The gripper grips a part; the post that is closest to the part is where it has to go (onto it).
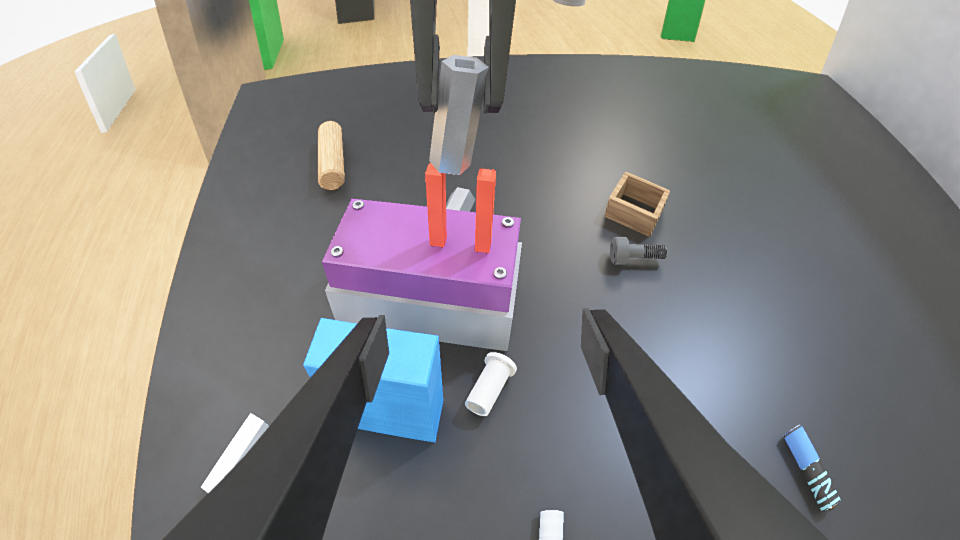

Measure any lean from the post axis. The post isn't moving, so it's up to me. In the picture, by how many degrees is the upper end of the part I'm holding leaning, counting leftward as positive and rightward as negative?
-8°
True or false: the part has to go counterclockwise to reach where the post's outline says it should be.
False.
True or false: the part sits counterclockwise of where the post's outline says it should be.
True.
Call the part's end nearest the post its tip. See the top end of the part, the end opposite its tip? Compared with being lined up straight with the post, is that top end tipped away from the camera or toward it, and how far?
Away from the camera, 2 degrees.
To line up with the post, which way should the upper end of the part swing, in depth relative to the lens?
Toward the lens
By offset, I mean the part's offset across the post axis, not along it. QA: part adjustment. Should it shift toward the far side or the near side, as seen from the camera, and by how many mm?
Far side, 1.4 mm
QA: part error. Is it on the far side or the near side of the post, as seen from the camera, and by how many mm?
Near side, 1.4 mm
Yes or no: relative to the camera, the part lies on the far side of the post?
No
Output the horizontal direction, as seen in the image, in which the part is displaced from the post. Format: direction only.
right
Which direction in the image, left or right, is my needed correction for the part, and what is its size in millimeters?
Left, 5.3 mm
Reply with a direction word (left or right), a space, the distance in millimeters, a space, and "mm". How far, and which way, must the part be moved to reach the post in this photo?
left 5.3 mm
